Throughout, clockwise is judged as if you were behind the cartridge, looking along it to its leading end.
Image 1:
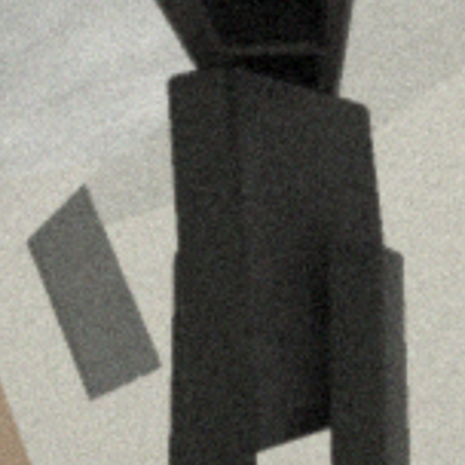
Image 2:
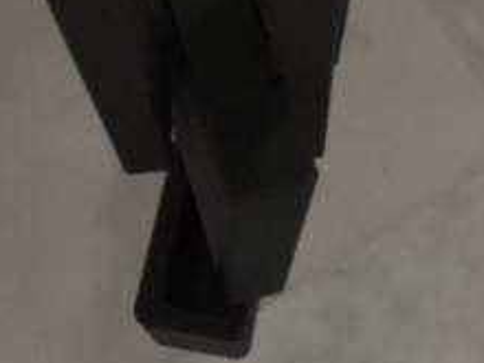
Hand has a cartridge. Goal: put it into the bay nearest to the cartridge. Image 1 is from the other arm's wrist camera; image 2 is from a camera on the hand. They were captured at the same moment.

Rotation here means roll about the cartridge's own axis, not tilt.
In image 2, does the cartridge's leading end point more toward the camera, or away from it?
Away
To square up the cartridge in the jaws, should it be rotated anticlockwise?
No
